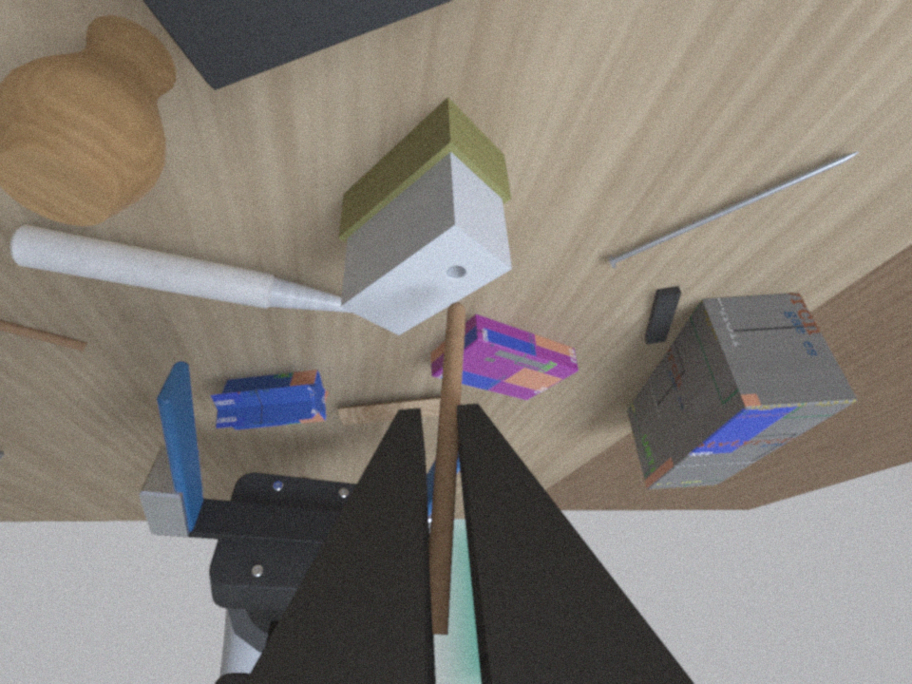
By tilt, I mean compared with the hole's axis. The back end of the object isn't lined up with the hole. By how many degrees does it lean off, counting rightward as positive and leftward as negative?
-6°
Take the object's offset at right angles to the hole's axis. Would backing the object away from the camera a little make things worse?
Yes
